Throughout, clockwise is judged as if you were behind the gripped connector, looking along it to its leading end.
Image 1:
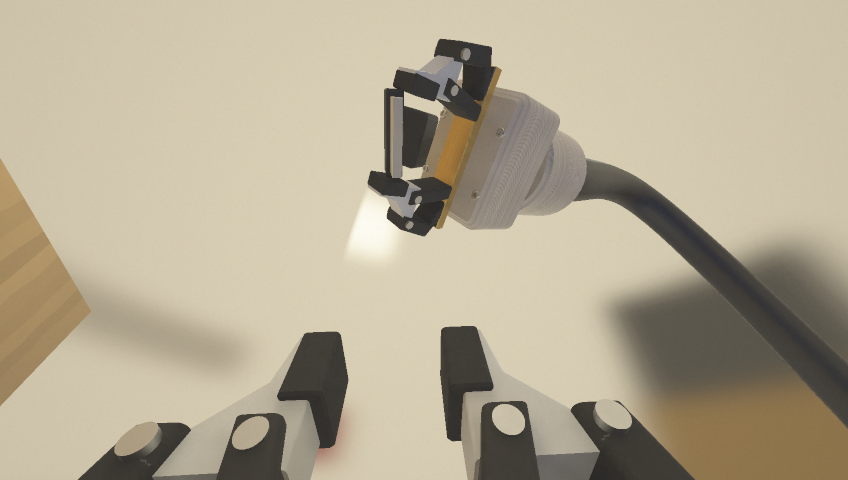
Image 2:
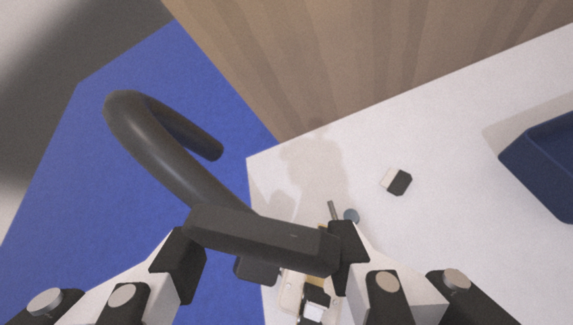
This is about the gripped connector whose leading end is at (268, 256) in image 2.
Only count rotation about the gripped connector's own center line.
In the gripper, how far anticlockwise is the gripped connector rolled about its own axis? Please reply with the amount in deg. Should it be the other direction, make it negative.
-16
